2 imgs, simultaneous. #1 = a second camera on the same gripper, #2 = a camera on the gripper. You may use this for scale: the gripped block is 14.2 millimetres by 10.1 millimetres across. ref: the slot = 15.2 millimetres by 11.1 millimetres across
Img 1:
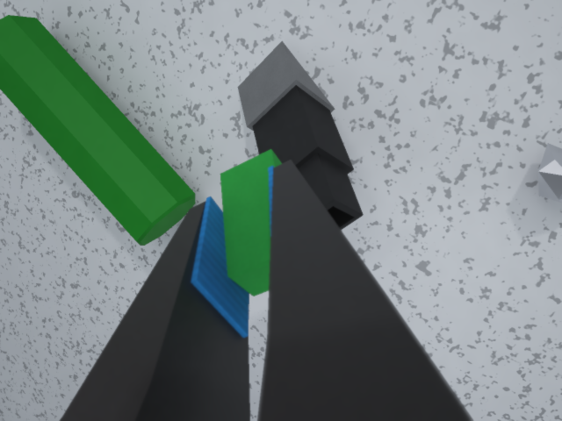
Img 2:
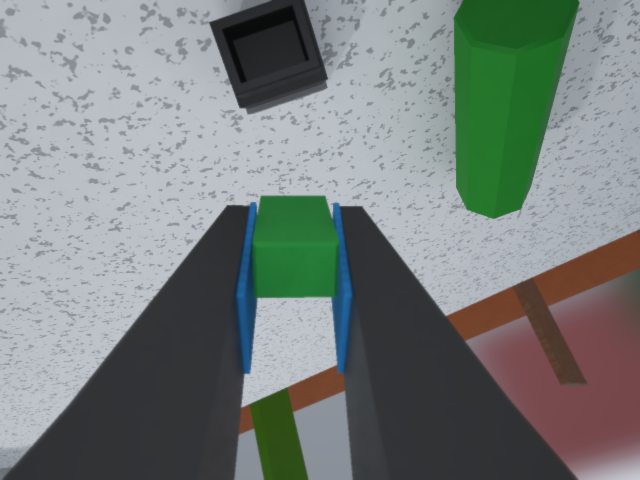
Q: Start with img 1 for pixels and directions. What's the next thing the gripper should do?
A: Tilt the gripped block's back end 2° to the right and 4° away from the viewer, pivoting on its leading end. Twist it 19° anticlockwise, as seen from its back end. Move the gripped block 15 mm to the right and 33 mm away from the viewer. Then guide it straight in.
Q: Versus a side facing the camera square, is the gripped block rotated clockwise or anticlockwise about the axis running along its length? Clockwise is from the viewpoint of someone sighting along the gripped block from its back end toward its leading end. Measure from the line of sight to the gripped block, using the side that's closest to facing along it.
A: Anticlockwise
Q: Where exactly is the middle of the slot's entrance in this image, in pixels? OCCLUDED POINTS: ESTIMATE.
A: (325, 224)
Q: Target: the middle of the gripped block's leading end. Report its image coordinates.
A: (255, 172)
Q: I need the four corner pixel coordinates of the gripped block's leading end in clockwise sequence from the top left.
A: (223, 172), (270, 149), (286, 172), (241, 192)
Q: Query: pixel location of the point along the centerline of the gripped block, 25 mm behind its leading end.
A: (267, 254)
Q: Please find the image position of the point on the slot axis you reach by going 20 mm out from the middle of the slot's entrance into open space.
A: (343, 281)
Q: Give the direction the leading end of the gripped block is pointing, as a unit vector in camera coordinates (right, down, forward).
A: [-0.14, -0.75, 0.64]
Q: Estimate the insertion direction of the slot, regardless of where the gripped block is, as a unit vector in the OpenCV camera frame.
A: [-0.20, -0.79, 0.58]
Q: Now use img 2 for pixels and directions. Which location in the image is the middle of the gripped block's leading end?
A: (293, 216)
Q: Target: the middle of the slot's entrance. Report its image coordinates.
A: (266, 44)
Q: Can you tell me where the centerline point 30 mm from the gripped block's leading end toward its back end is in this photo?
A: (295, 270)
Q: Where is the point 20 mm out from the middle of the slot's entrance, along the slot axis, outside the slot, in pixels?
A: (259, 29)
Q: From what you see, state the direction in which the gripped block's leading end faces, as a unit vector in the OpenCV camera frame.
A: [-0.07, -0.35, 0.94]
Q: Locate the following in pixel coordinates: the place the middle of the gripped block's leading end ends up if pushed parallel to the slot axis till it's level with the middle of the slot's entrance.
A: (293, 216)
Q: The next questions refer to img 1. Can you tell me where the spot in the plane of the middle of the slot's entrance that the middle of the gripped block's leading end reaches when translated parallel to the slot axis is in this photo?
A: (254, 170)
